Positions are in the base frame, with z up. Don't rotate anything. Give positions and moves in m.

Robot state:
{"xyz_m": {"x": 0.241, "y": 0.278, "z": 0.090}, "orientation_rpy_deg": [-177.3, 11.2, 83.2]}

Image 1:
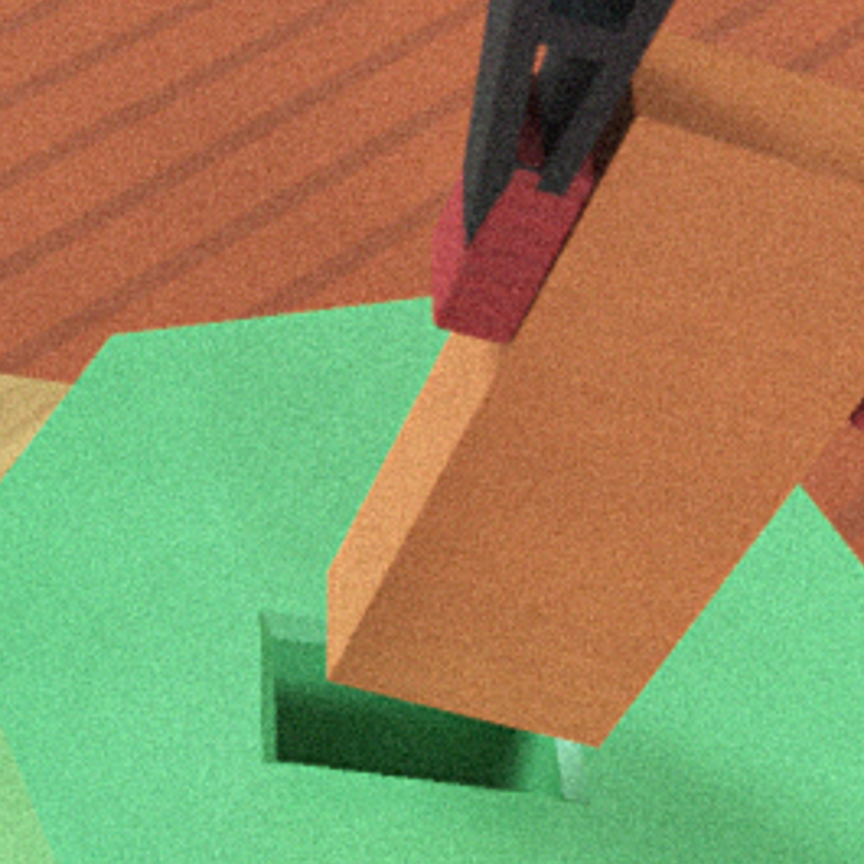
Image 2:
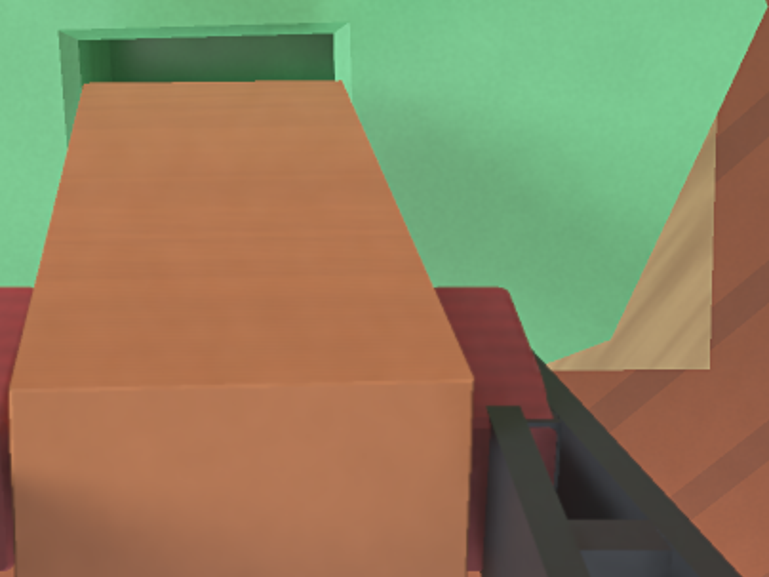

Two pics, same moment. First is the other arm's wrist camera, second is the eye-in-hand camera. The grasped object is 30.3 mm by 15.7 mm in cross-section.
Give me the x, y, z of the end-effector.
{"x": 0.241, "y": 0.278, "z": 0.090}
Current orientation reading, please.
[-177.3, 11.2, 83.2]
